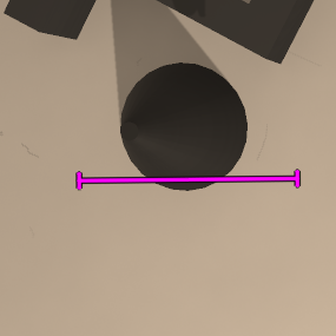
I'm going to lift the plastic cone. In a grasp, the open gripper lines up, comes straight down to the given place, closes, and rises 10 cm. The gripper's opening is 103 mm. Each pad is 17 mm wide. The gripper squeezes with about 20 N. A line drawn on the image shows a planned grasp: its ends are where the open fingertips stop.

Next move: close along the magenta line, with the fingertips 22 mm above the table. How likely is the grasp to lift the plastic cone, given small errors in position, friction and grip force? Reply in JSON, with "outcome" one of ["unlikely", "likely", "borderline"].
{"outcome": "unlikely"}
